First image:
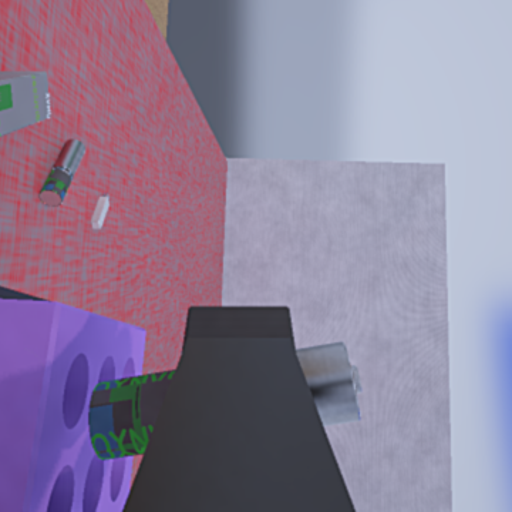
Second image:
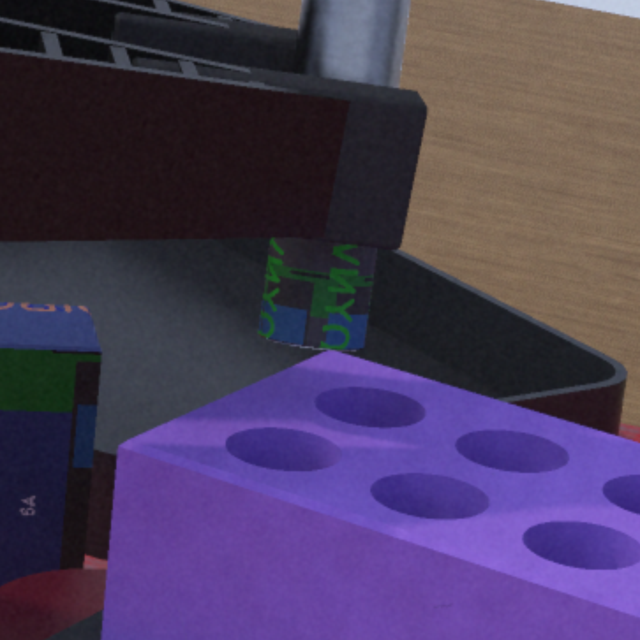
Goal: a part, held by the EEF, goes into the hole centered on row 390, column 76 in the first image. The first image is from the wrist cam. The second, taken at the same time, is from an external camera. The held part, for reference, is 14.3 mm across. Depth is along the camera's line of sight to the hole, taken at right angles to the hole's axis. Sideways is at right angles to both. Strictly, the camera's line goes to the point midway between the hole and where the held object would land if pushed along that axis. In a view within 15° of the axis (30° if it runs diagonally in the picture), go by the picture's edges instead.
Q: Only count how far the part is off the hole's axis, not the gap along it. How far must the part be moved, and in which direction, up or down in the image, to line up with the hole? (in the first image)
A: 5.3 mm up
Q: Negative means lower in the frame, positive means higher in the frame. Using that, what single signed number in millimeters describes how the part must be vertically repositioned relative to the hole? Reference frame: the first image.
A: +5.3 mm
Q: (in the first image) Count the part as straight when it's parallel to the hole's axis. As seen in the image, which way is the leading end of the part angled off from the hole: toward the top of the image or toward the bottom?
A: bottom
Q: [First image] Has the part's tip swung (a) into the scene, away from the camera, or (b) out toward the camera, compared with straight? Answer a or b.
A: a
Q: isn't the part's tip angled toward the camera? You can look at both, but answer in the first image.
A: no
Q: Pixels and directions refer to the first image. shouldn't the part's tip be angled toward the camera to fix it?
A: yes
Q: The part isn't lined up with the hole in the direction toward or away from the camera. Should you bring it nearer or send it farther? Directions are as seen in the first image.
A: Farther
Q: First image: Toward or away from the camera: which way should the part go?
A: Away from the camera
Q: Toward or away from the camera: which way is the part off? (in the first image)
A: Toward the camera
